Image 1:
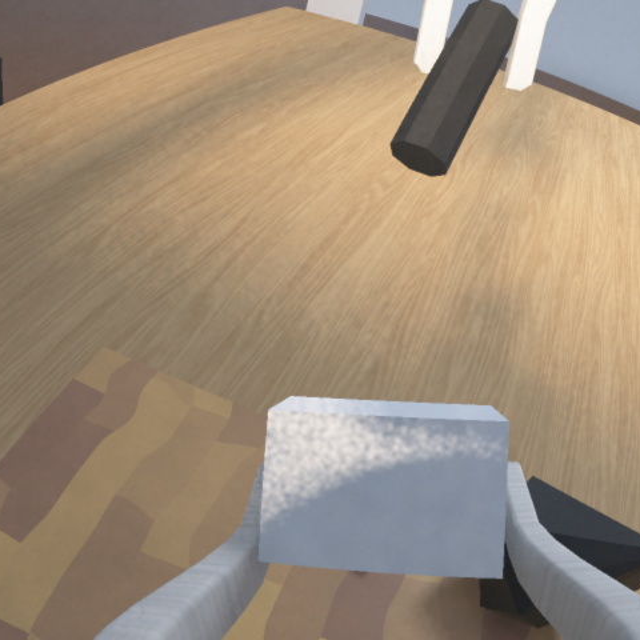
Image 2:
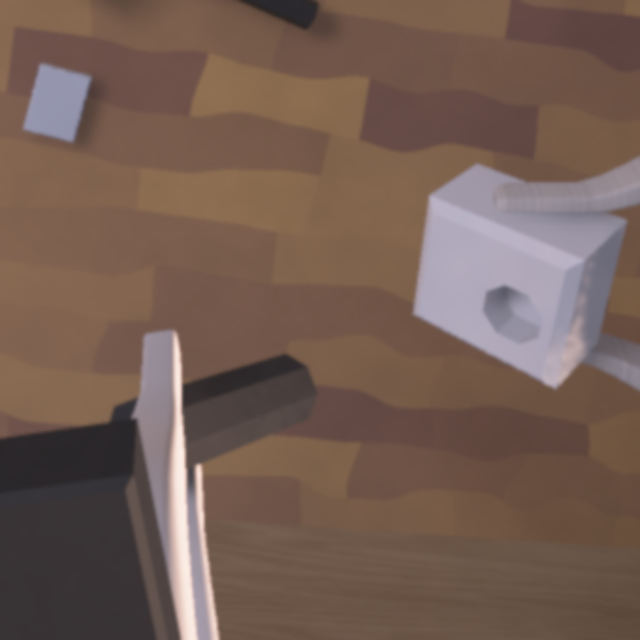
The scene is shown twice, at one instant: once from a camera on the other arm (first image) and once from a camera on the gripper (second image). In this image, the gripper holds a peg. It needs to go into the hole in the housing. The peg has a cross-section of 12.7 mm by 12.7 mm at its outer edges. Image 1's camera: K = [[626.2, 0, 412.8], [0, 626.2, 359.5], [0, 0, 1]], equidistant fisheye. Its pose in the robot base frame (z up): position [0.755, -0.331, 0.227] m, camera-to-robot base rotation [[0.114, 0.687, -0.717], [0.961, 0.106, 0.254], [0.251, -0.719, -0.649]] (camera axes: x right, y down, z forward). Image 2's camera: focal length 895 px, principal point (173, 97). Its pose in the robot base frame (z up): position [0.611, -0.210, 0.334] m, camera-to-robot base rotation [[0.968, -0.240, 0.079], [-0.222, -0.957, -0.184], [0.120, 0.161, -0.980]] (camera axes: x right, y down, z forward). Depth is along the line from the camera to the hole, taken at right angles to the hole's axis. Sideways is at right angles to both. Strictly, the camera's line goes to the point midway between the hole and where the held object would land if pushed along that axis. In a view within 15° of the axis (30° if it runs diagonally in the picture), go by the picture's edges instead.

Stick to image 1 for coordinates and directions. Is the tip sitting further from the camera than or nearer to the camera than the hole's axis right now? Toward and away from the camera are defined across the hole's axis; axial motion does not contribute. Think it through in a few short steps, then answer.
Image 1: tip at (417, 159), hole at (382, 408)
Image 2: tip at (287, 389), hole at (511, 314)
Let g be the gap along the axis, d the offset away from image 1's camera, and s the offset to the right in image 1
s ≈ 3.6 mm
In image 1 it looks 53.0 mm out along the axis: 0.99 g - 0.13 d = 53.0
In image 2 it looks -17.5 mm across the axis (down is positive): -0.85 d - 0.53 s = -17.5
Solving: g = 55.9 mm, d = 18.3 mm
Answer: further

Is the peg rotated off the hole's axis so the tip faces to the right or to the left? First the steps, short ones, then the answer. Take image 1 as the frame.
Tip at (417, 159)
30 mm back along its center line: (471, 58)
If it were straight, that would be at (424, 53)
The difference has a component of 47.0 px to the right
At about 4.29 px/mm, that's 47.0 / 4.29 = 11.0 mm
Its tail end leans asin(11.0 / 30) = 22° that way, so its tip points to the left
Answer: left

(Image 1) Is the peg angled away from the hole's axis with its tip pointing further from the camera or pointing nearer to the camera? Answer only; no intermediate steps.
further

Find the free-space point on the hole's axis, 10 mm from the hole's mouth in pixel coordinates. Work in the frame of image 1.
(386, 347)

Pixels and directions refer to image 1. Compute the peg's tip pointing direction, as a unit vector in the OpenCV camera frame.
[-0.42, 0.90, -0.13]

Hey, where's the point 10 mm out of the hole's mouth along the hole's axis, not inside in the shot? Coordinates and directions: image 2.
(489, 335)

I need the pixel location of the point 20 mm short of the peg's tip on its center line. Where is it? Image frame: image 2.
(226, 410)

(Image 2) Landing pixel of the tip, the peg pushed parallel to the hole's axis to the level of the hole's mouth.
(438, 271)

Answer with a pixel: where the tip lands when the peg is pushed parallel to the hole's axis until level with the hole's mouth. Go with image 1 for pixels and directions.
(402, 422)

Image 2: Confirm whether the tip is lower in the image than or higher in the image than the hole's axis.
higher

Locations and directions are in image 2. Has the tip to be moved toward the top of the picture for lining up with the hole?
no
